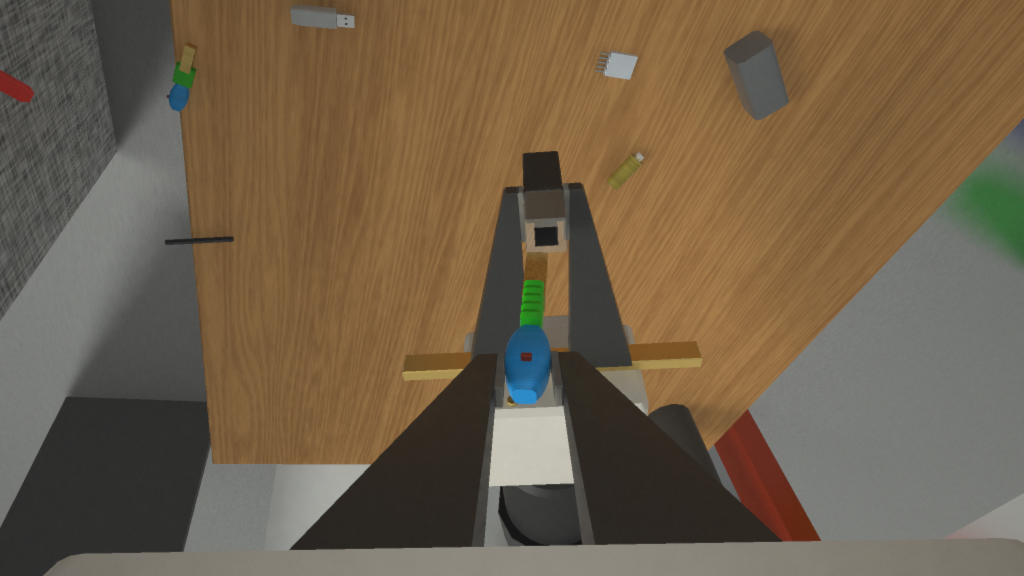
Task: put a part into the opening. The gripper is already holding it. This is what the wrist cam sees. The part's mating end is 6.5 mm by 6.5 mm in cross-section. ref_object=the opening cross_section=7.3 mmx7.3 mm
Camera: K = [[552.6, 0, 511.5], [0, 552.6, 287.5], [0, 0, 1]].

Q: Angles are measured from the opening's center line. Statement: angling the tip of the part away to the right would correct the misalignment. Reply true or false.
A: false
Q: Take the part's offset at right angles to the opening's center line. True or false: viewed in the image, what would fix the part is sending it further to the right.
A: True
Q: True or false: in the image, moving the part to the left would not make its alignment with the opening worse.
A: False
